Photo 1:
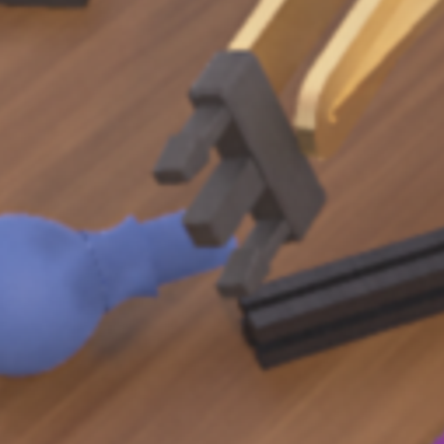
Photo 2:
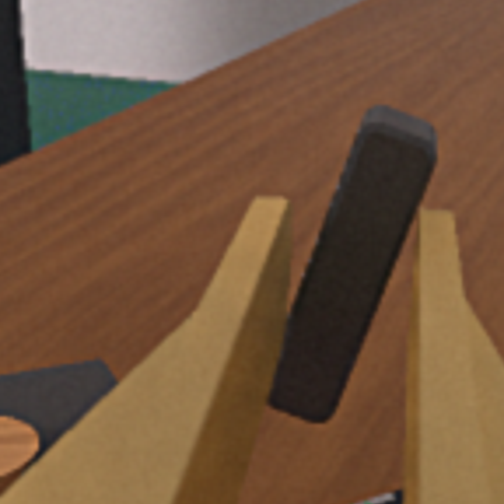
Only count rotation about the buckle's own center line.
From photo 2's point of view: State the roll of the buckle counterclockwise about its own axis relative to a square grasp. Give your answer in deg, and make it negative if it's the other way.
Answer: -17
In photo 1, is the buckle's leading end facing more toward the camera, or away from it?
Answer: toward
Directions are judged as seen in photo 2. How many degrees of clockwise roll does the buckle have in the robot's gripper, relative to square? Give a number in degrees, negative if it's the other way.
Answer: 17
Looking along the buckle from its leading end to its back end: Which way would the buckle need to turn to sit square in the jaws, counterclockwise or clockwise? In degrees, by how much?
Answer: clockwise, 17°
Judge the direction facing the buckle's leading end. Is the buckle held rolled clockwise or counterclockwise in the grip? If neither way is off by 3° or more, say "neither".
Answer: counterclockwise
